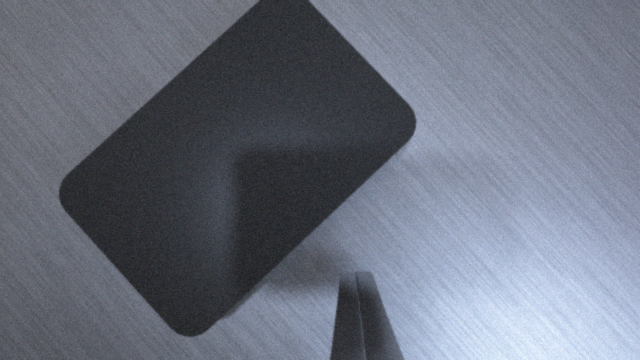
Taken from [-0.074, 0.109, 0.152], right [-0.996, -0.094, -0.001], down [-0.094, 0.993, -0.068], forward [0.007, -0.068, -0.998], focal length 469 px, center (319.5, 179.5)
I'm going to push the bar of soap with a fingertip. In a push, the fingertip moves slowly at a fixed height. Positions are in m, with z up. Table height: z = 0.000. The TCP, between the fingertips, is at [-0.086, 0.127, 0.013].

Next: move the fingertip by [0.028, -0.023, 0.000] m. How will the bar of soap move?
It slides along with almost no turn.

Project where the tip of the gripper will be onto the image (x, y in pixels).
[269, 190]

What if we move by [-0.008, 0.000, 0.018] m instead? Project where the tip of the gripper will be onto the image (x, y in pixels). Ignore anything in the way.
[391, 292]
